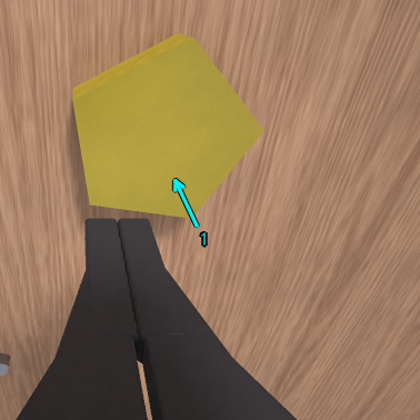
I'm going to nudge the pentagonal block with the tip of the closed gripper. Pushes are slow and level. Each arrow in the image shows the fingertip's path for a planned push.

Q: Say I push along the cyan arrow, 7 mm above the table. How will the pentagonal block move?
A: It slides along with almost no turn.
